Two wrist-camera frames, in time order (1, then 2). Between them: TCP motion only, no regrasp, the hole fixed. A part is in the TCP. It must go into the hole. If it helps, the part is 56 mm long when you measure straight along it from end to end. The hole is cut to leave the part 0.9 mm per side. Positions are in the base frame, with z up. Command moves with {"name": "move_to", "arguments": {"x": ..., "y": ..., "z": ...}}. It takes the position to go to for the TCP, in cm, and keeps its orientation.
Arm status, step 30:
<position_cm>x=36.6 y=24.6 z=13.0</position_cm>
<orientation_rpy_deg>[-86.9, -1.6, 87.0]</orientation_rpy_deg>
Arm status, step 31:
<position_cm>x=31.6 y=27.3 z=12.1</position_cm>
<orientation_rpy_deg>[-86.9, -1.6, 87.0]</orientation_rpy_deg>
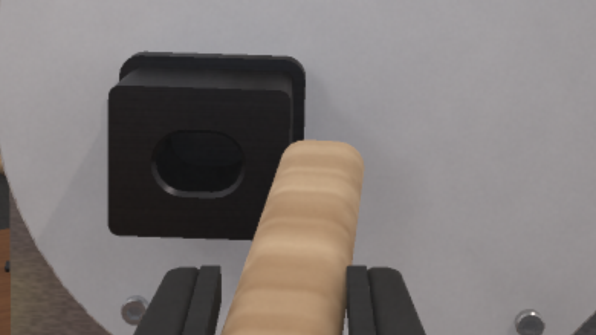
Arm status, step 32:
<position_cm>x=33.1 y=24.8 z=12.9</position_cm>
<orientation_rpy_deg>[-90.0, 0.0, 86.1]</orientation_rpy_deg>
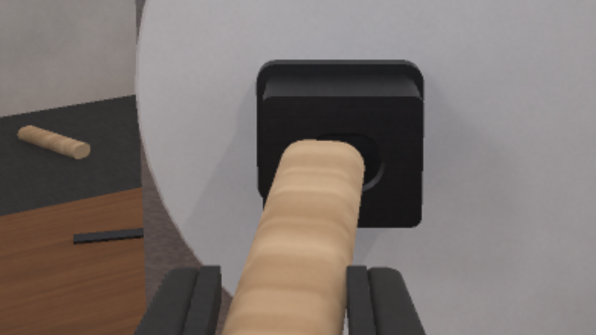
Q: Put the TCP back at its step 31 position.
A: {"name": "move_to", "arguments": {"x": 31.6, "y": 27.3, "z": 12.1}}
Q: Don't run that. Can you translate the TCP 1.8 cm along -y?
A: {"name": "move_to", "arguments": {"x": 33.1, "y": 23.0, "z": 12.9}}
